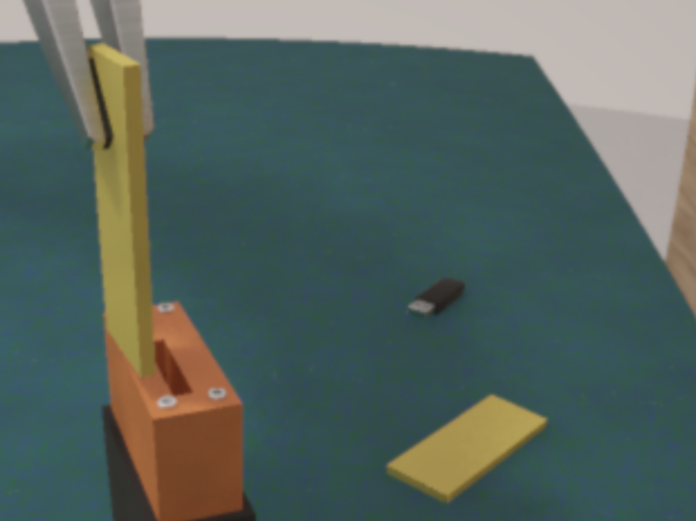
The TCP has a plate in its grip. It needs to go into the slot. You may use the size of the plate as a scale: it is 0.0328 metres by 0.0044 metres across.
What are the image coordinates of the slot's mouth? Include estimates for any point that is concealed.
[168, 366]
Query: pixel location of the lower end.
[130, 351]
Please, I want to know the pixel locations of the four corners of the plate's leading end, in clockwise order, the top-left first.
[107, 329], [121, 326], [156, 375], [141, 378]
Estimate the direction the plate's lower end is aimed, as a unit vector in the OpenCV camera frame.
[0.00, 0.81, 0.59]
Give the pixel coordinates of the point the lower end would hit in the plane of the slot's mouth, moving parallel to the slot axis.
[131, 370]
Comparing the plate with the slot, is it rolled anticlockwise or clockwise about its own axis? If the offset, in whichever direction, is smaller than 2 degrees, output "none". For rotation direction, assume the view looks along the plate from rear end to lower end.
anticlockwise
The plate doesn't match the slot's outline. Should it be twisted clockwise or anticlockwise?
clockwise
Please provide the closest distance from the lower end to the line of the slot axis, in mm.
10.7 mm
